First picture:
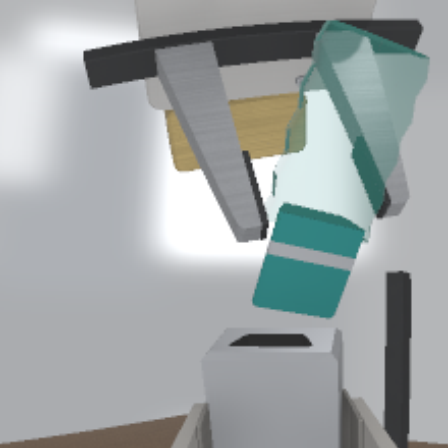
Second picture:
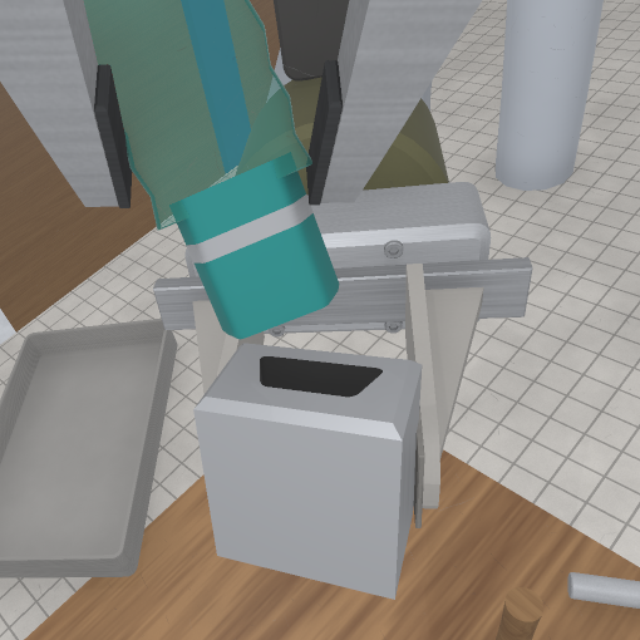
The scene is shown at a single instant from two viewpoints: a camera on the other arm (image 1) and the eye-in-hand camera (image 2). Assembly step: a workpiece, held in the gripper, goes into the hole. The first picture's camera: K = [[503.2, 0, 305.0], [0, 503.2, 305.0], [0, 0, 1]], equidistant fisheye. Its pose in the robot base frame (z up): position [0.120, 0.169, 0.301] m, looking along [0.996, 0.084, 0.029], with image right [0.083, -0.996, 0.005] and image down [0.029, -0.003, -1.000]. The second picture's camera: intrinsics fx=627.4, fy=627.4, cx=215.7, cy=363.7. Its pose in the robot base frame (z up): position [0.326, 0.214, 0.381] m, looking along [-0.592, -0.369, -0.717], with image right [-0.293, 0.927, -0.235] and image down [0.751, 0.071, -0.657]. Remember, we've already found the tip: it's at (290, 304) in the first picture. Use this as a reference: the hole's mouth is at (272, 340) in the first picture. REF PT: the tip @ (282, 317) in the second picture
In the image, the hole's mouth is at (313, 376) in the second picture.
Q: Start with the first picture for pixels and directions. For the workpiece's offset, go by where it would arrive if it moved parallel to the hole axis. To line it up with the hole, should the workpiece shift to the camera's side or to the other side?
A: the other side
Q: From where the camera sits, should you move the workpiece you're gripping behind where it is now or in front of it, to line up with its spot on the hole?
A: Behind
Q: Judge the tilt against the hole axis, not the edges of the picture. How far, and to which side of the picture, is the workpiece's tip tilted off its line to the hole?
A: 19° to the left
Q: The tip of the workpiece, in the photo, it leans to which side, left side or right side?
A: left
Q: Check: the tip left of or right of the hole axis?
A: Right
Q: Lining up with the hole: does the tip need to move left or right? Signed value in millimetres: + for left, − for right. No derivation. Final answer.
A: 5.2
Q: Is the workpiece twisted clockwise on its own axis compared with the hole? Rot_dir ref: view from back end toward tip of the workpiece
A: No
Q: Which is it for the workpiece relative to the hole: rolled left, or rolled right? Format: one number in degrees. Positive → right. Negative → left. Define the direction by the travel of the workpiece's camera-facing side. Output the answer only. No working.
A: 22
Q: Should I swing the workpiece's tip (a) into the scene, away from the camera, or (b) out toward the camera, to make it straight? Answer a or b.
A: b
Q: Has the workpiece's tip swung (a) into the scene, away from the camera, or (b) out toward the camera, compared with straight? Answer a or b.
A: a
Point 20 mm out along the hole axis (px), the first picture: (267, 268)
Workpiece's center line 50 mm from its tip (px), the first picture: (352, 118)
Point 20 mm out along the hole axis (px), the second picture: (309, 272)
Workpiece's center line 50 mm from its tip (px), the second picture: (165, 24)
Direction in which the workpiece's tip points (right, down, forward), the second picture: [0.39, 0.89, 0.25]
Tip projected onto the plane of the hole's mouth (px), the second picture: (285, 368)
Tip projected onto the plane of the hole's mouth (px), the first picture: (292, 342)
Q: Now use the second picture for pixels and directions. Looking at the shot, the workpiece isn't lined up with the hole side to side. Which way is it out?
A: Left
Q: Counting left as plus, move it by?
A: -4.9 mm
